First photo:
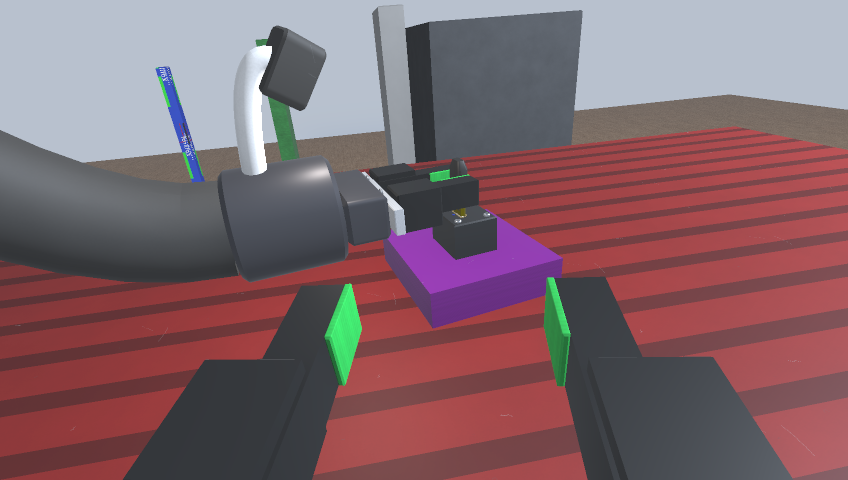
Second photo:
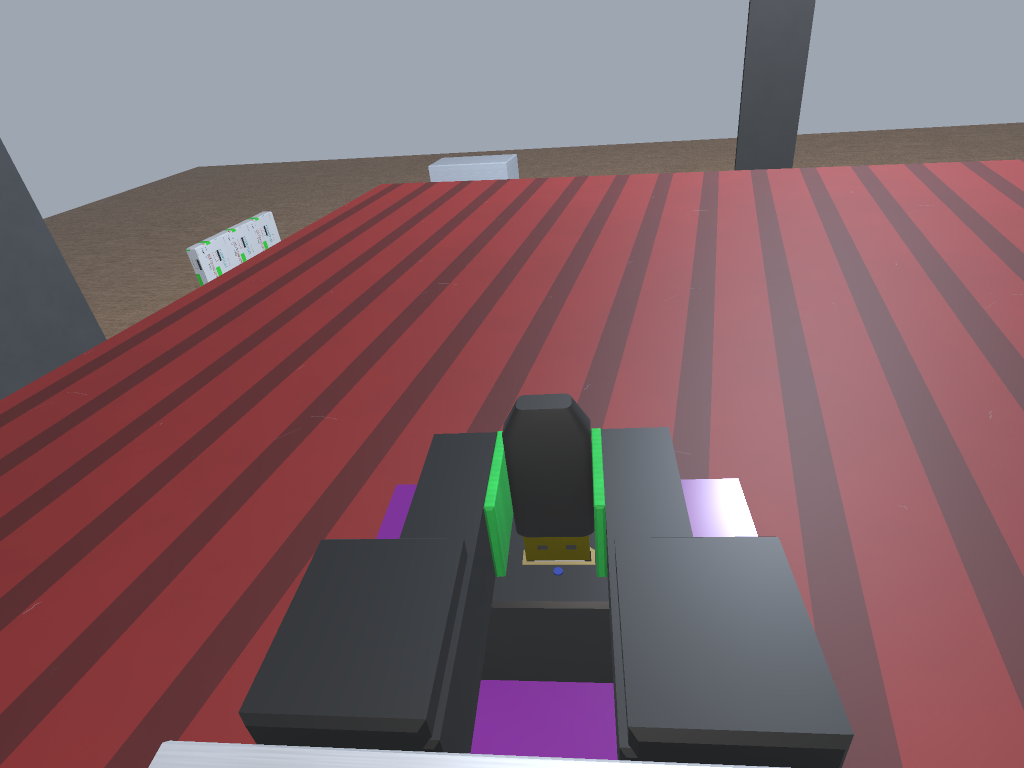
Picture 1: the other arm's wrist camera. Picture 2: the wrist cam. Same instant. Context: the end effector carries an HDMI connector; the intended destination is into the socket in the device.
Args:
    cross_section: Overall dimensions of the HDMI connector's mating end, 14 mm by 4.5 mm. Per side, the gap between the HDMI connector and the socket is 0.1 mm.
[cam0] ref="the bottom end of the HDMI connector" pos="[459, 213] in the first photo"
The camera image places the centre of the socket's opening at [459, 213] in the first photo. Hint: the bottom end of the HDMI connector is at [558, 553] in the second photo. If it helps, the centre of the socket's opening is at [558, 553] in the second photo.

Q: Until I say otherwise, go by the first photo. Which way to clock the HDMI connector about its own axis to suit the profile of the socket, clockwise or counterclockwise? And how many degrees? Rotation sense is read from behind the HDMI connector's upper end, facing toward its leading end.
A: 0.0 deg
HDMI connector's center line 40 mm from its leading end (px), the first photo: [458, 160]
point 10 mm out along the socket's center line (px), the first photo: [459, 200]
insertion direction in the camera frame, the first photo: [0.07, 0.89, 0.44]
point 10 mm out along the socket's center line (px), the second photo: [555, 520]
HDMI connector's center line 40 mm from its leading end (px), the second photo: [543, 404]
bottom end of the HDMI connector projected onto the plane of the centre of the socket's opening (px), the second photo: [558, 553]
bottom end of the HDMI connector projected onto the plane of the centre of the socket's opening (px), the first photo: [459, 213]
